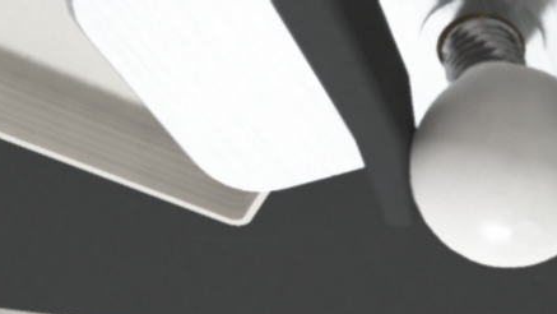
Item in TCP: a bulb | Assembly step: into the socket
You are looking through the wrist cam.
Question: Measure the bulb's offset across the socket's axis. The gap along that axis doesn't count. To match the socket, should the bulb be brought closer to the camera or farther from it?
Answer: Farther
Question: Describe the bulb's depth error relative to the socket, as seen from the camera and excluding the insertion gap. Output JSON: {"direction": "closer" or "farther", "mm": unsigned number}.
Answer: {"direction": "closer", "mm": 1}
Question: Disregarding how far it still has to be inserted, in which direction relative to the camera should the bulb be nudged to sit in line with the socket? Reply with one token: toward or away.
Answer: away
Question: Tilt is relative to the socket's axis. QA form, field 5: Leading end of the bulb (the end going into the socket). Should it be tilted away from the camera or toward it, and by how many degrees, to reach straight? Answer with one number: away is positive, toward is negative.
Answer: -8°
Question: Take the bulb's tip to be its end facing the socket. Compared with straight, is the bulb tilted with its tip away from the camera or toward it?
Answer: It's tilted with its tip away from the camera.
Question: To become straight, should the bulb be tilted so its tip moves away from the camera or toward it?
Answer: It should be tilted so its tip moves toward the camera.
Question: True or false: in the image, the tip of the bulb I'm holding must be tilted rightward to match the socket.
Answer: True
